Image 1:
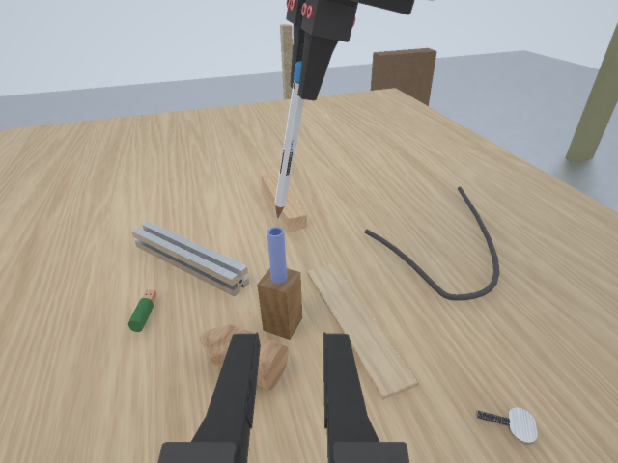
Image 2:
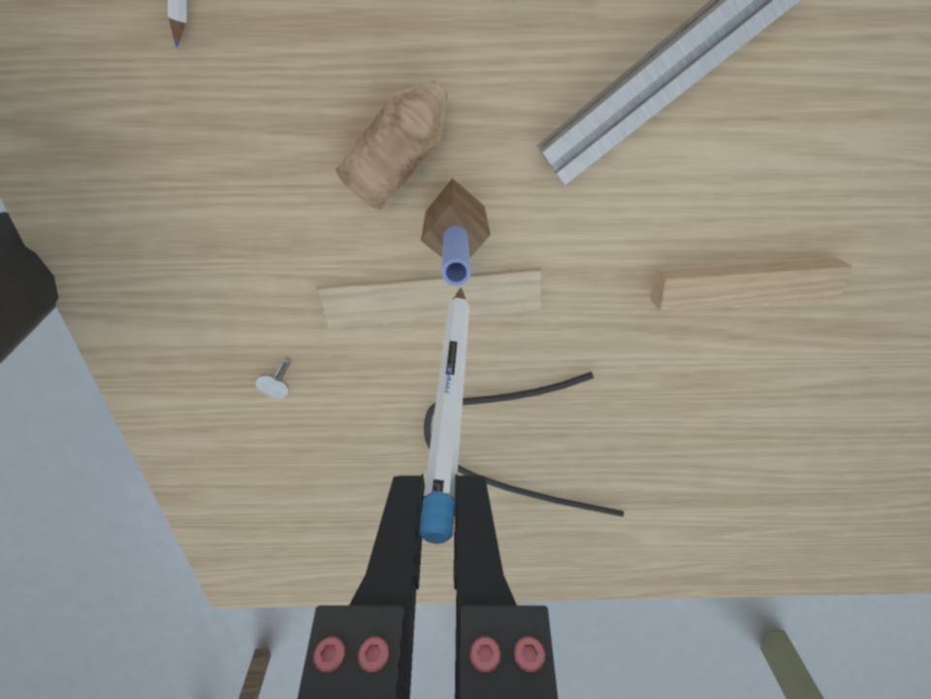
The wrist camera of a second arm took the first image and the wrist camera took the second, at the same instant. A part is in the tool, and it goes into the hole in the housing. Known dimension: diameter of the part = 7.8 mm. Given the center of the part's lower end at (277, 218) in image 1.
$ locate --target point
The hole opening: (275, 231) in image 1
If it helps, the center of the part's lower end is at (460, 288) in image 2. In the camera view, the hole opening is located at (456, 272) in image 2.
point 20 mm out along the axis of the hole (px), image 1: (273, 205)
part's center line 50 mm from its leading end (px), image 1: (289, 148)
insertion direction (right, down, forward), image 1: [0.01, 0.82, 0.57]
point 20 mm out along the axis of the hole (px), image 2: (456, 294)
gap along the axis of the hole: 9.0 mm
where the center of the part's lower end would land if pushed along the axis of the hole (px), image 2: (460, 278)
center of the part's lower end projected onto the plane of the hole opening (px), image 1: (278, 229)
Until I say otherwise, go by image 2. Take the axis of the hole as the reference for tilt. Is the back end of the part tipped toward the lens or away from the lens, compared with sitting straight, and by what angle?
Away from the lens, 10.6°
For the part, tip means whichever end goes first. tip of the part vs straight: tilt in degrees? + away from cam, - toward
-10.6°
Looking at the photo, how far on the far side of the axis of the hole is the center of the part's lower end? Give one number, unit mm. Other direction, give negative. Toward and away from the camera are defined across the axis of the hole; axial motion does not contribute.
2.6
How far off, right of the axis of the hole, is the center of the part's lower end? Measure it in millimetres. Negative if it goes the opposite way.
1.7
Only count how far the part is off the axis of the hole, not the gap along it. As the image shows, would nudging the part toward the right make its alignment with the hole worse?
Yes
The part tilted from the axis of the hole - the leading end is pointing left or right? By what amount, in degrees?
right, 4.5°
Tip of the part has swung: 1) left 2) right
2
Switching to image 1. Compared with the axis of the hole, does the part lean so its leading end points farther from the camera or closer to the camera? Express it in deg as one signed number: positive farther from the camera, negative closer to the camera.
2.3
